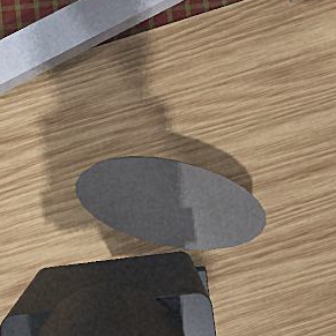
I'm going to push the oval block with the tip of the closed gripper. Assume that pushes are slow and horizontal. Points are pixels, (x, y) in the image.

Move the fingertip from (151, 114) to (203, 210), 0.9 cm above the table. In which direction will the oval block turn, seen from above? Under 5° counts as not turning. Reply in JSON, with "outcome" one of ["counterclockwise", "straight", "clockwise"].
{"outcome": "clockwise"}
